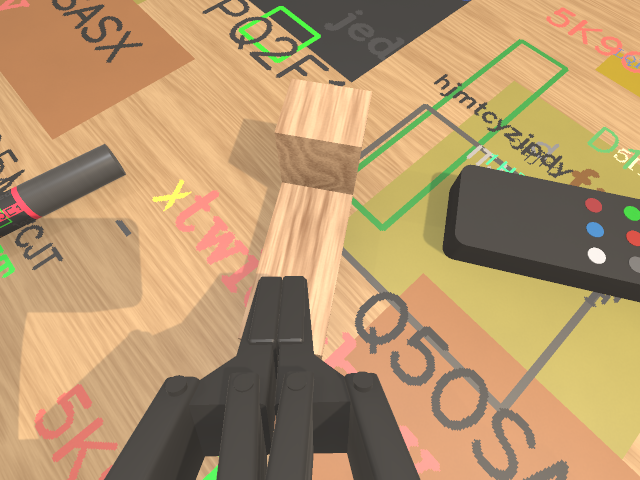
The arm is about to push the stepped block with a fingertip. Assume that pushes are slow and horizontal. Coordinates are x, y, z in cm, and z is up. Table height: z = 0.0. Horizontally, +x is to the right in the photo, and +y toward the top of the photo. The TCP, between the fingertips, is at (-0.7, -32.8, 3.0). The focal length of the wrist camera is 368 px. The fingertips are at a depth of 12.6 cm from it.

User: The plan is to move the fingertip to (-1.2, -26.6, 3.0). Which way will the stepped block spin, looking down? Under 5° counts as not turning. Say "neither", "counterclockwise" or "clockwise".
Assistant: clockwise

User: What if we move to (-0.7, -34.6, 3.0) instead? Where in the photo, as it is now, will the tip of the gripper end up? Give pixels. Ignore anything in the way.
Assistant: (282, 356)

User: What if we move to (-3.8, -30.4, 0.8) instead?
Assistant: (217, 258)
